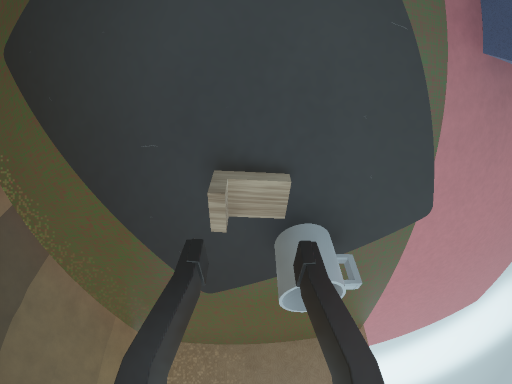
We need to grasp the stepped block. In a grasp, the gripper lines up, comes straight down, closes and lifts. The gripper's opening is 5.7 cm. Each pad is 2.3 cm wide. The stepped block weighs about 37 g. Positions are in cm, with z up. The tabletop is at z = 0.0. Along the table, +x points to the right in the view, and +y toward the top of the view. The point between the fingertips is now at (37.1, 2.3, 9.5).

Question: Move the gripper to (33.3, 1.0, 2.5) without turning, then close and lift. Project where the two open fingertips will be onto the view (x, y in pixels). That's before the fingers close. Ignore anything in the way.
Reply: (181, 201) and (242, 202)

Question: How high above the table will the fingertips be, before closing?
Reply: 2.5 cm

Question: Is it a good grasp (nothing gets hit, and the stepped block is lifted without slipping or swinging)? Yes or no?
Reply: Yes

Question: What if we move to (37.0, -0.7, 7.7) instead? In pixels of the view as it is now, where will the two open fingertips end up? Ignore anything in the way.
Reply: (214, 259) and (286, 260)

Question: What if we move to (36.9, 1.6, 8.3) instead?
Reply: (208, 246) and (289, 247)

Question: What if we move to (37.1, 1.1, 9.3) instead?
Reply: (209, 261) and (293, 262)

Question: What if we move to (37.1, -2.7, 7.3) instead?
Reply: (219, 269) and (285, 270)
